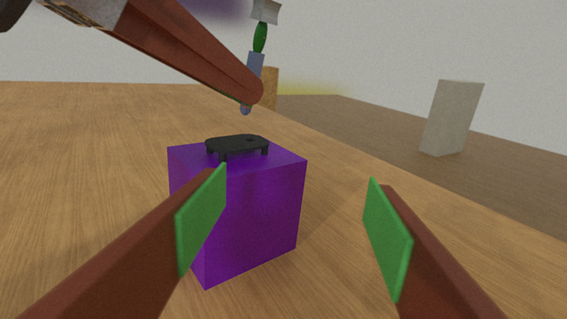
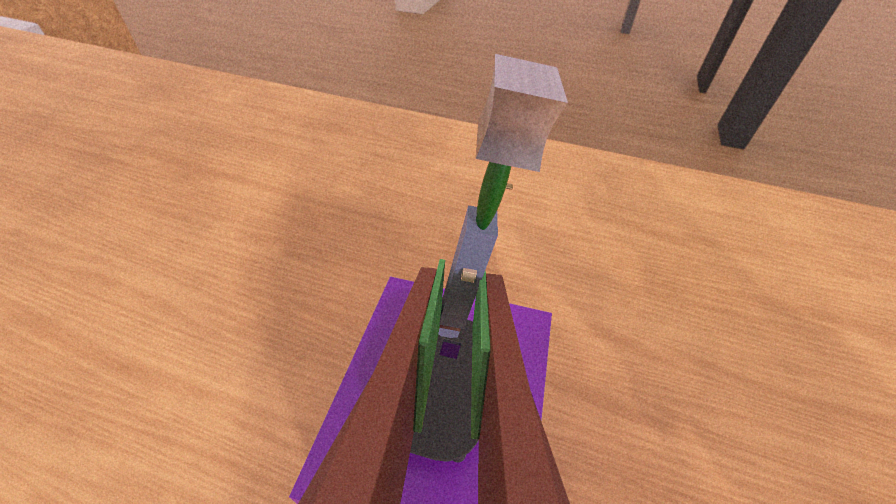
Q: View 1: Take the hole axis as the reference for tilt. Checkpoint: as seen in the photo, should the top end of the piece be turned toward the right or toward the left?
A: left
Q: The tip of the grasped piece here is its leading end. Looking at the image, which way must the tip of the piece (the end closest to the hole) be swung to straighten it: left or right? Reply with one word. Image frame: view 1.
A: right
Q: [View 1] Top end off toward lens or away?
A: toward
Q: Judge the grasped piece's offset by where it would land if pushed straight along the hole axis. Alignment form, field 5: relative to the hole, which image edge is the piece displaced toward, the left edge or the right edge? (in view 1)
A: Left edge
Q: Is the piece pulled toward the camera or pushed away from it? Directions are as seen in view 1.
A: pulled
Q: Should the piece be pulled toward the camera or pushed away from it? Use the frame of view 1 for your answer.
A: pushed
